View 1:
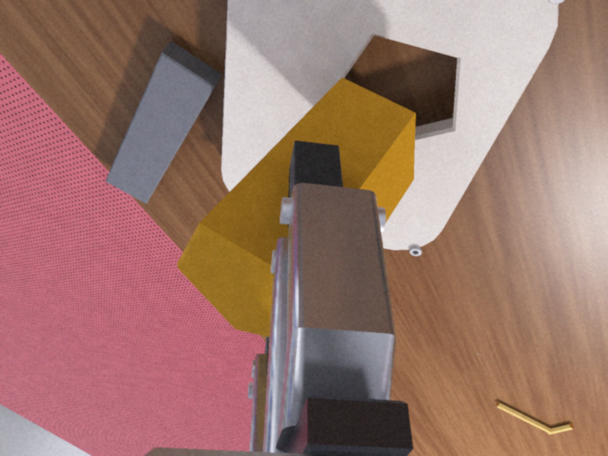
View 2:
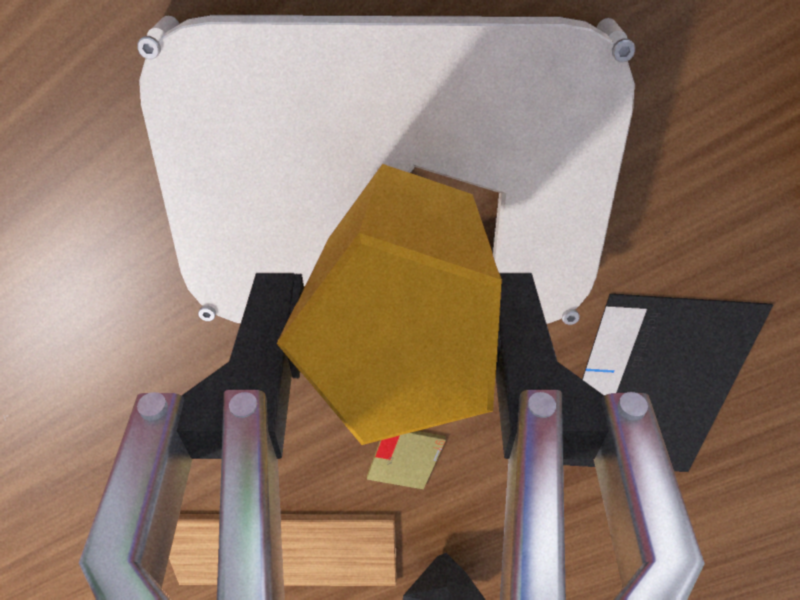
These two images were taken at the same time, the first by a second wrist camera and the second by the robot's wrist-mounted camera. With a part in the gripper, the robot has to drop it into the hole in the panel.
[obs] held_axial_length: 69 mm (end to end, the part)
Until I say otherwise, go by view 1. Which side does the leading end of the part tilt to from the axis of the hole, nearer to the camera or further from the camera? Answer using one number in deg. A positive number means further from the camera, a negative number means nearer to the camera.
1
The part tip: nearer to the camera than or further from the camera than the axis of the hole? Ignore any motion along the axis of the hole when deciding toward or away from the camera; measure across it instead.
further
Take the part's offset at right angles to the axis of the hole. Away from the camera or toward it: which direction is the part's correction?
Toward the camera.
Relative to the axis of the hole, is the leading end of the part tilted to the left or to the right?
right
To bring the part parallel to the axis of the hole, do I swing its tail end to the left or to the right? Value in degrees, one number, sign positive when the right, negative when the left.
17
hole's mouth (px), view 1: (398, 96)
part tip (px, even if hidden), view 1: (366, 135)
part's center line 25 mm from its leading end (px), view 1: (327, 182)
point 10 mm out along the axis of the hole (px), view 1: (394, 115)
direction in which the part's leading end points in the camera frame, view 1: [0.50, -0.64, 0.58]
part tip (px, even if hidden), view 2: (406, 237)
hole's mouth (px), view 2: (437, 234)
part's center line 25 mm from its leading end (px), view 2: (404, 267)
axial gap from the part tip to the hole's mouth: 1.20 cm
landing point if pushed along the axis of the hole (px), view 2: (407, 214)
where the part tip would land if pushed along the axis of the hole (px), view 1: (371, 112)
